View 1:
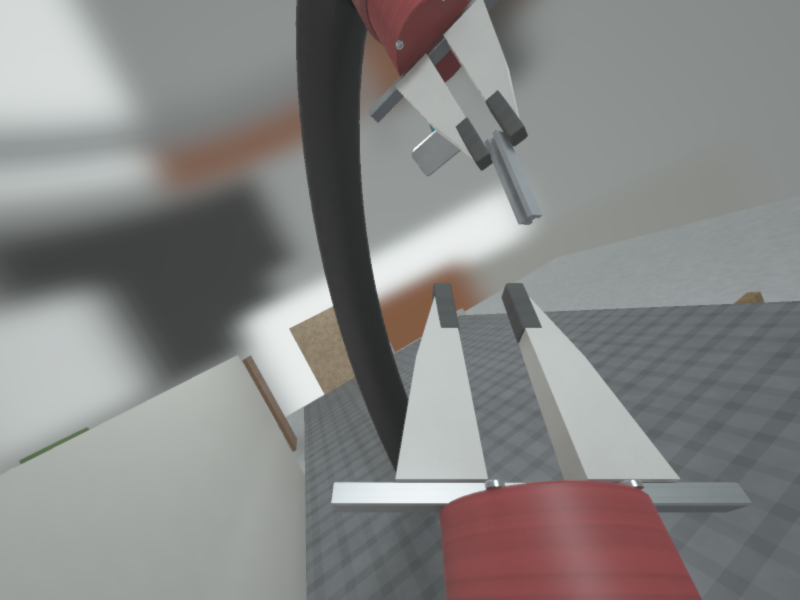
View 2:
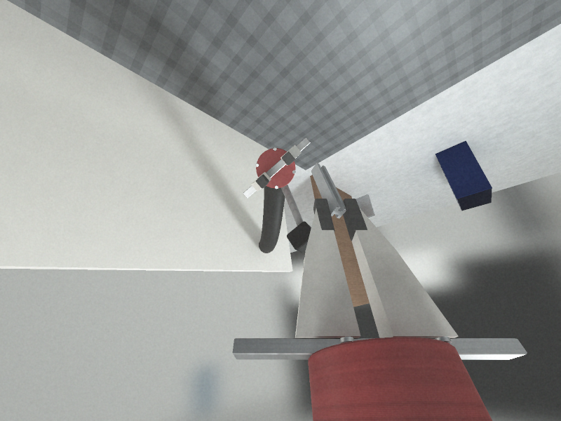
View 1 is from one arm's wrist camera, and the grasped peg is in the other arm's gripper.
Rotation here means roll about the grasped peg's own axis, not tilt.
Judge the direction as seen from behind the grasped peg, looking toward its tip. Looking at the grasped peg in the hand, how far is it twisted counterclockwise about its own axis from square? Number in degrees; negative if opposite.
-27
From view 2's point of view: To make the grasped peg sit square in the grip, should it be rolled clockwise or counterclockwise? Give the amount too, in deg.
counterclockwise, 27 degrees
